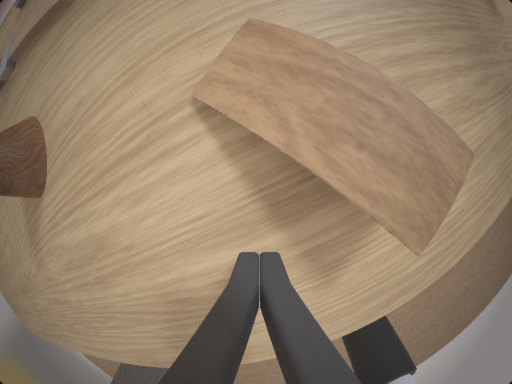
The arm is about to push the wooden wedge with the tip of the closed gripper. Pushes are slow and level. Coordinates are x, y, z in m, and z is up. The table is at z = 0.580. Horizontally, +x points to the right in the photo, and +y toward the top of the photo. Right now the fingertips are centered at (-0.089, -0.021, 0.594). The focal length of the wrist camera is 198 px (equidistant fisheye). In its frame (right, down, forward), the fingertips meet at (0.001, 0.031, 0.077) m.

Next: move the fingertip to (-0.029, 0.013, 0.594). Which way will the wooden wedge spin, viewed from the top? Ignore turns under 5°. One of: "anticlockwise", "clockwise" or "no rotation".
anticlockwise
